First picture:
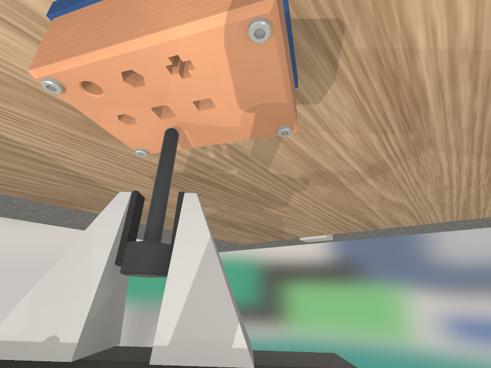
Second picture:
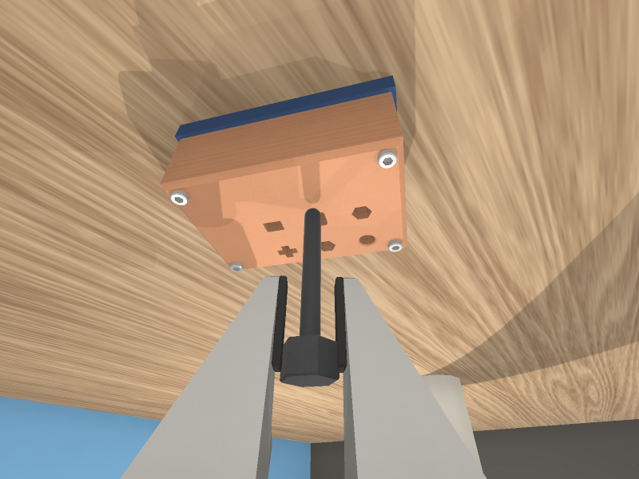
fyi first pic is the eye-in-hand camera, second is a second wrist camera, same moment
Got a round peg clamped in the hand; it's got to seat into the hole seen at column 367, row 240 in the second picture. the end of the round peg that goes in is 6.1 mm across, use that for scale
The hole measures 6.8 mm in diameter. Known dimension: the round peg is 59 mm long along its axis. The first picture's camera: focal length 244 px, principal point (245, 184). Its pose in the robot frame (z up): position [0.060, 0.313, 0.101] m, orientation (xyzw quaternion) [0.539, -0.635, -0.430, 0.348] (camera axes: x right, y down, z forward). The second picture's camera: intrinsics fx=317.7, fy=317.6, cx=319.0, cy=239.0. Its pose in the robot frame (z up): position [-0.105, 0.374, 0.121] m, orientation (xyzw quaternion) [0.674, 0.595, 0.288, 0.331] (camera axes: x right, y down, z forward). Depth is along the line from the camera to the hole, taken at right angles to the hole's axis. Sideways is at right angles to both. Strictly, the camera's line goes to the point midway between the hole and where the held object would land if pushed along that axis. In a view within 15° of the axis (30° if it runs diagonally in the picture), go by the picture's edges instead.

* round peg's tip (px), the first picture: (172, 129)
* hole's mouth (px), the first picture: (91, 89)
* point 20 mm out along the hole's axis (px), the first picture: (75, 136)
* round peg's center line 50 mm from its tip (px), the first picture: (150, 247)
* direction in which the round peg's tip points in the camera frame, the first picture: [0.02, -0.91, 0.42]
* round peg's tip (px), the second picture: (312, 210)
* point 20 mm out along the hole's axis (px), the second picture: (371, 281)
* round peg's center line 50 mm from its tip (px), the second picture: (309, 346)
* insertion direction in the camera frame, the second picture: [0.01, -0.79, 0.62]
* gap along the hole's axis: 2 mm
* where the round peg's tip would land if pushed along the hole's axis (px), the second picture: (313, 205)
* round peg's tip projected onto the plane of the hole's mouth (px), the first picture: (173, 124)
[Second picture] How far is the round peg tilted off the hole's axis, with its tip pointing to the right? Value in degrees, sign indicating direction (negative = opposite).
0
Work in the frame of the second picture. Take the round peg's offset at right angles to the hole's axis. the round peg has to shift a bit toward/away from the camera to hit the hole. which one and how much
away, 23 mm
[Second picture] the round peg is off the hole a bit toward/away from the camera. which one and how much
toward, 23 mm
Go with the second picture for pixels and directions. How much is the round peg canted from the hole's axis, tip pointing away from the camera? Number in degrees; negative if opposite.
-2
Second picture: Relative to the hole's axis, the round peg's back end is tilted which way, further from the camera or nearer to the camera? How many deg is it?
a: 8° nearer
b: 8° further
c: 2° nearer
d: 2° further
d
